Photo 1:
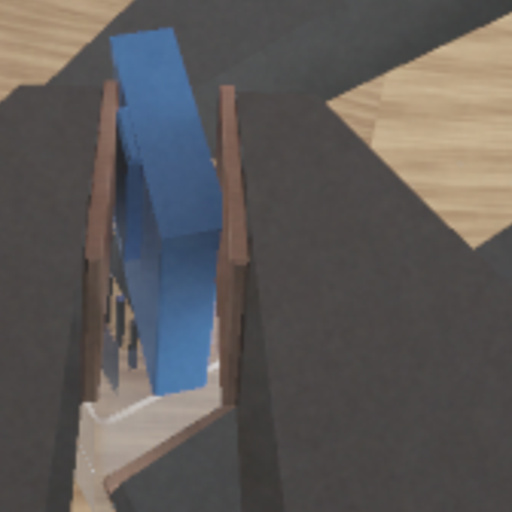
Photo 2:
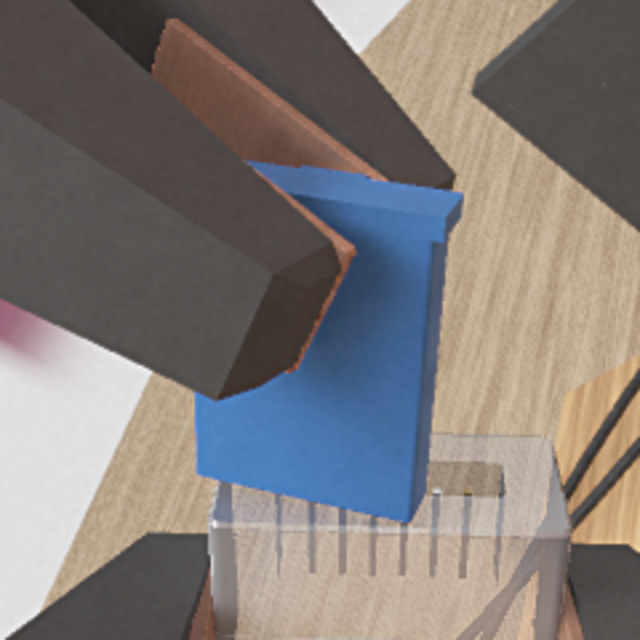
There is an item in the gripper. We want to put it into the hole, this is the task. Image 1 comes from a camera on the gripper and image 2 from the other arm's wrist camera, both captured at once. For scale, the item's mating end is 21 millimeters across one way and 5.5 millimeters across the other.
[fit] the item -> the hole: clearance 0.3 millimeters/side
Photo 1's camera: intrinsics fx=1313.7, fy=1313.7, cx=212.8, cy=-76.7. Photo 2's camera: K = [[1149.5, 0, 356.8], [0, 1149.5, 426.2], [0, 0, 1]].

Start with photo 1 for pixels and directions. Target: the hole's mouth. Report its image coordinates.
(101, 256)
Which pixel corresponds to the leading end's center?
(157, 299)
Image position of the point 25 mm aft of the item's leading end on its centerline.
(165, 153)
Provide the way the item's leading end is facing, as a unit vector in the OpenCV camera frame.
[-0.06, 0.73, 0.69]
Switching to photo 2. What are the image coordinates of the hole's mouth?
(390, 476)
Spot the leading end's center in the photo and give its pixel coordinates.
(310, 485)
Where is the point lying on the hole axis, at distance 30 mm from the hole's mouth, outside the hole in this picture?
(400, 168)
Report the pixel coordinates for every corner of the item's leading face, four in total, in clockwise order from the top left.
(219, 448), (427, 493), (410, 526), (194, 477)
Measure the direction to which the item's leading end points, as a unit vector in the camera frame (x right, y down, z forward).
[-0.04, 0.86, 0.51]
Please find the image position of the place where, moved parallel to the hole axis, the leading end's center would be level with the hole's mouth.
(310, 489)
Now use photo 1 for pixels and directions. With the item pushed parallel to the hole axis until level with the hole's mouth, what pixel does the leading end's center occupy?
(157, 302)
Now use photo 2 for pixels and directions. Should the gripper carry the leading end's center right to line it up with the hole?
Yes
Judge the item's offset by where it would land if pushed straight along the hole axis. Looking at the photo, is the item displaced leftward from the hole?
Yes
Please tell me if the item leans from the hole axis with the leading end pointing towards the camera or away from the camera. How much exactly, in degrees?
Away, 0.6 degrees
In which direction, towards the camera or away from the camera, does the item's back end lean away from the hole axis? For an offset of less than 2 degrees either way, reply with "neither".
neither
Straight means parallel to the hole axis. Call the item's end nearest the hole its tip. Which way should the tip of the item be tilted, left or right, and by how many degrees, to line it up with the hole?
Right, 1.9 degrees
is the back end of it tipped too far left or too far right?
right
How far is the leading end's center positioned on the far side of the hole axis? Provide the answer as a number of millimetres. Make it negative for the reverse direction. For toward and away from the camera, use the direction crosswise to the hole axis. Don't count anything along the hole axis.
-2.5
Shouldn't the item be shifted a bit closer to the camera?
No
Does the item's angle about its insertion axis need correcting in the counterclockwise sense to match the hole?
Yes.
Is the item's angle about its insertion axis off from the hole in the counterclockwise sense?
No.
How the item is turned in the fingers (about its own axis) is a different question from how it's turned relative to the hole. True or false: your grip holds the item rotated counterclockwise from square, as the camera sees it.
True
